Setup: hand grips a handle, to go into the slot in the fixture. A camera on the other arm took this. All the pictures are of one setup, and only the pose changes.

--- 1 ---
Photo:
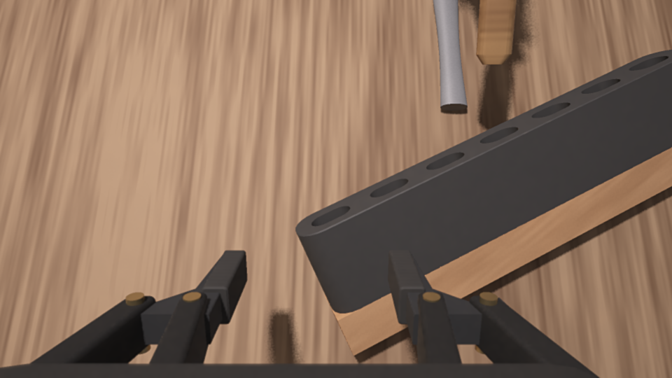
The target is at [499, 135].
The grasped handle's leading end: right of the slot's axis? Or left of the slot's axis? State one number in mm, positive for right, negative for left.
+5
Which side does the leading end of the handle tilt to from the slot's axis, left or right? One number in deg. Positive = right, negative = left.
-20
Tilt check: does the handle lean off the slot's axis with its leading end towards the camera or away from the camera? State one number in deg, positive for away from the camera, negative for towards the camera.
-9
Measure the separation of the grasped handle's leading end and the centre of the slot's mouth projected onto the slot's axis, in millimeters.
28 mm

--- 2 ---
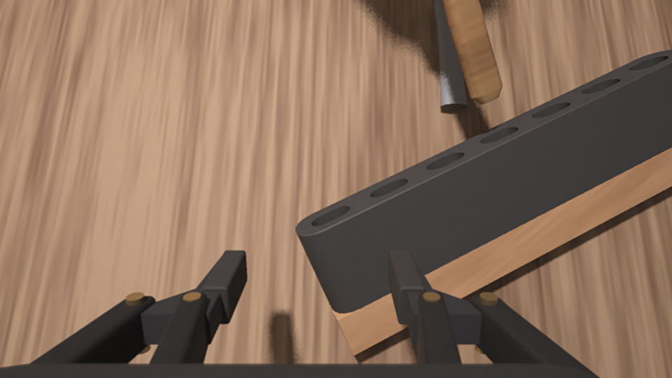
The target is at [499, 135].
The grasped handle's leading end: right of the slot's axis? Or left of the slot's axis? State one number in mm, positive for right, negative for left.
0
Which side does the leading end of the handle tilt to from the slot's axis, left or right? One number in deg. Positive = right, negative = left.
0
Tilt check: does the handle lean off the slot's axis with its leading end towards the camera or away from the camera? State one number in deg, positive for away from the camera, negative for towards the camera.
0
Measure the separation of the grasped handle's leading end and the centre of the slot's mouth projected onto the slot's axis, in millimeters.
16 mm

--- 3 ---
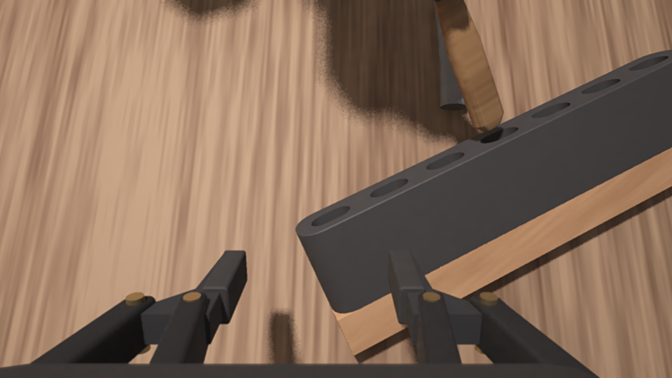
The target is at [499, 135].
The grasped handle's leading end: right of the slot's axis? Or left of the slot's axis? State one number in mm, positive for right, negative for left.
-2
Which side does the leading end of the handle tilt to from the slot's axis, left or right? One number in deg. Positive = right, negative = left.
+2
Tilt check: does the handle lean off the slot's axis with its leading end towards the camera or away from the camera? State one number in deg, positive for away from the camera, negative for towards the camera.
+11
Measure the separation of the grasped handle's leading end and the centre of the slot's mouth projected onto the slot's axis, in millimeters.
5 mm

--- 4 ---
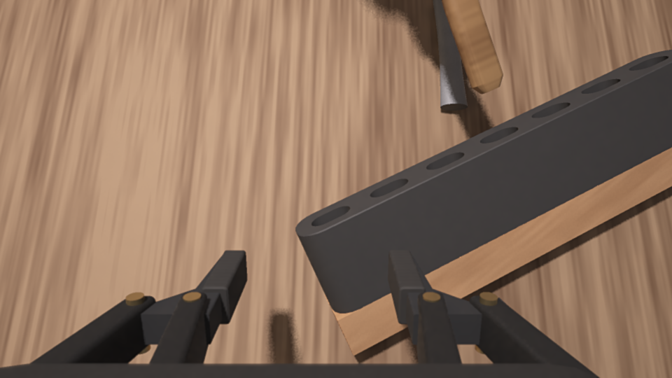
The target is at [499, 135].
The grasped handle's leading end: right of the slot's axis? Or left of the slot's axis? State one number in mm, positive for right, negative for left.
+2
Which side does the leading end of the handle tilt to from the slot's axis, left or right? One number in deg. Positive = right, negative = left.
+3
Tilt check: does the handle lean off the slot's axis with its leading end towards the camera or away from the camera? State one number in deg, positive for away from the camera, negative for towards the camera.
-5
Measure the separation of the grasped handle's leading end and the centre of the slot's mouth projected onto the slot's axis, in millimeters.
19 mm

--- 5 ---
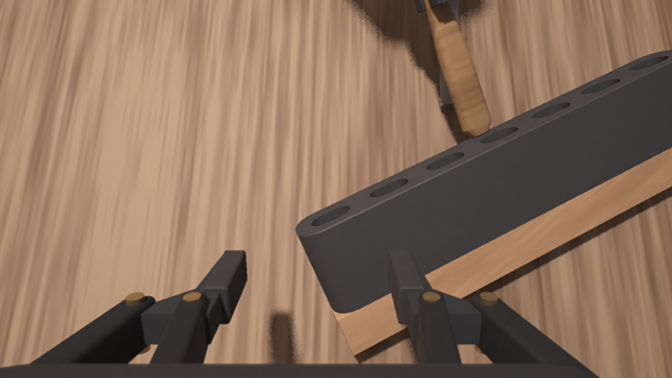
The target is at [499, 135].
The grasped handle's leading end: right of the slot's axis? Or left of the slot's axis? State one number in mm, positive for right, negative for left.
-7
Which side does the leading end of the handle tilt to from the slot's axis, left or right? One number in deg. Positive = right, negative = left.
+2
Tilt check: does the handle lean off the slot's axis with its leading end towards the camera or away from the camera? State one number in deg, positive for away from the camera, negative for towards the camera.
-5
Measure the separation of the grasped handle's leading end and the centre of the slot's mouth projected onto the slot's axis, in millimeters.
0 mm

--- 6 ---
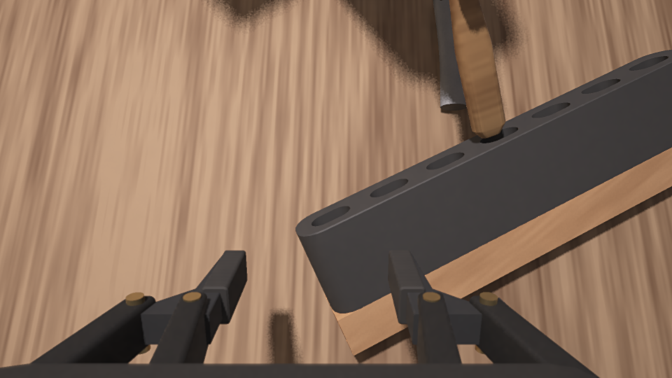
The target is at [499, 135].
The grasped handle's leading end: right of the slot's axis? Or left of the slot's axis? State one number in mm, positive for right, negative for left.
-3
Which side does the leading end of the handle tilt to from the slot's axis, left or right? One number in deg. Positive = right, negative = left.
-4
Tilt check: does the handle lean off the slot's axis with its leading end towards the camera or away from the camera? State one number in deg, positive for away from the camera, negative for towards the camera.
+8
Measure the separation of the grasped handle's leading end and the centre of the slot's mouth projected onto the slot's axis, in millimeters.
2 mm

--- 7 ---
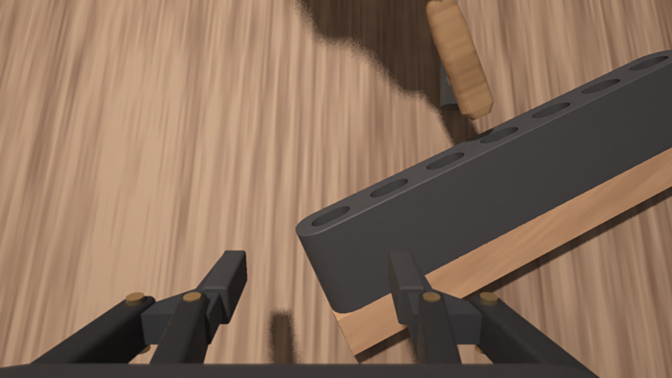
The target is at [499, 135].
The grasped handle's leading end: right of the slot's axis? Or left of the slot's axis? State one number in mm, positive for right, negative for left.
-5
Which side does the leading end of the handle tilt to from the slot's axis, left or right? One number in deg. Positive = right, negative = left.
+3
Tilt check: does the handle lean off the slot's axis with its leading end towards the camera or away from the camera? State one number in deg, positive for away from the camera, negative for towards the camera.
-2
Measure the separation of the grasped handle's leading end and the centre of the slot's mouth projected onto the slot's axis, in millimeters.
11 mm

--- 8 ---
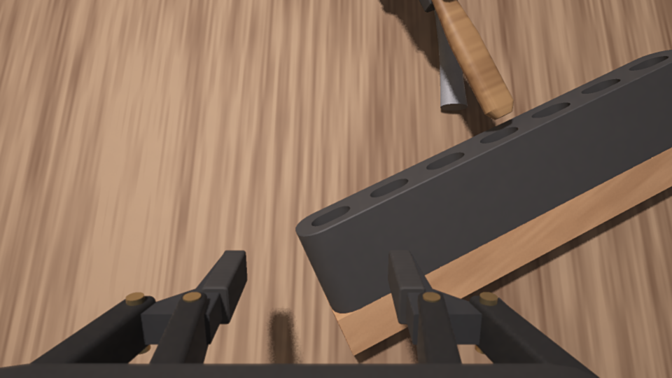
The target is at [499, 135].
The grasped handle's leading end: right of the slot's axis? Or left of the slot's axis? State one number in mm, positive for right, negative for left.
+4
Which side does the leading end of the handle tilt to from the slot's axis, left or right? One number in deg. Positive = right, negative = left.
+11
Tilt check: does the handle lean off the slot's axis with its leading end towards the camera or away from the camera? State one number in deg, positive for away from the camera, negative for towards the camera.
-18
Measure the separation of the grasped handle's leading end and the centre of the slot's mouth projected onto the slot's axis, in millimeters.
6 mm
